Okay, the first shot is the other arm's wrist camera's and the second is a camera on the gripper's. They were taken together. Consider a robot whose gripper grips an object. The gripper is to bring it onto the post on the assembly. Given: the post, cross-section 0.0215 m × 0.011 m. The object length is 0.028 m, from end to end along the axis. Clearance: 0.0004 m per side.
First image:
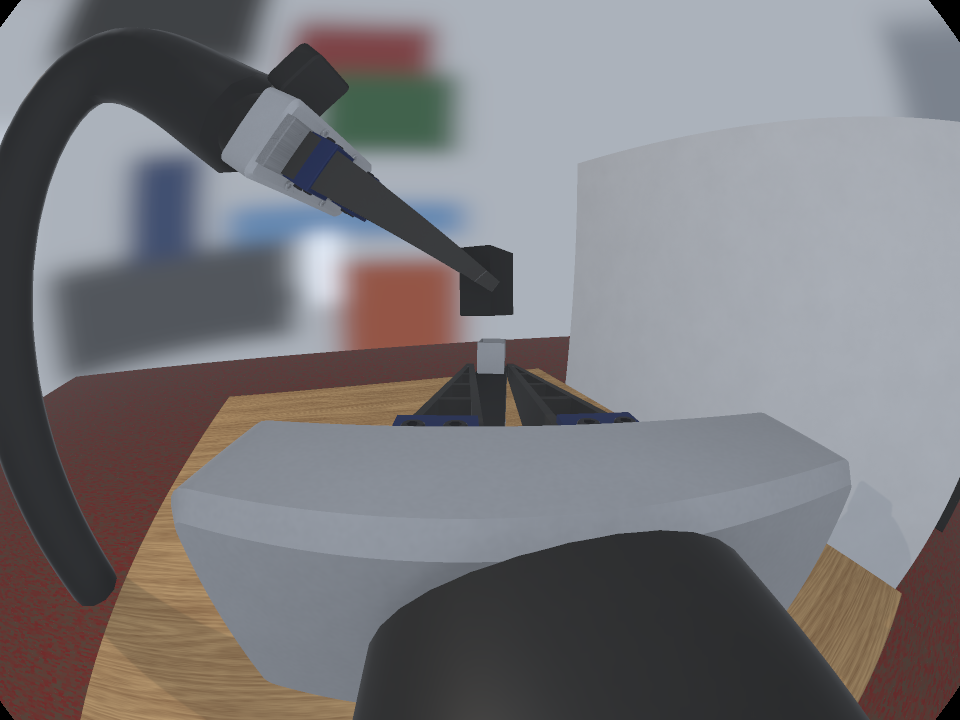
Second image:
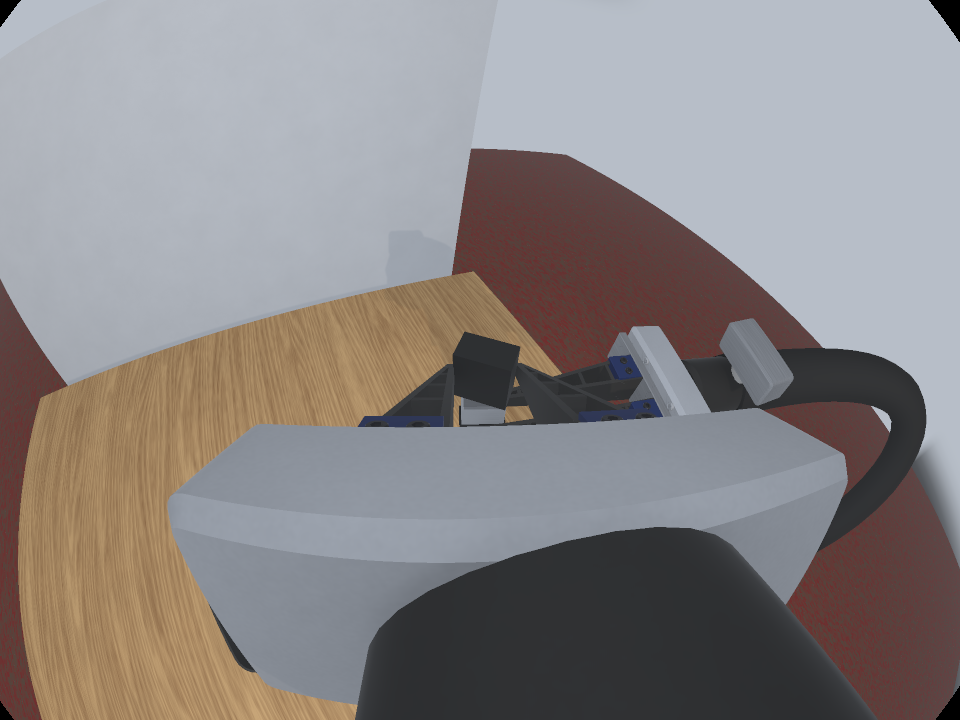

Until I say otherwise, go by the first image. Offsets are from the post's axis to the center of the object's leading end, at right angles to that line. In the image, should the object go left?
No
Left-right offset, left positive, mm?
2.2 mm
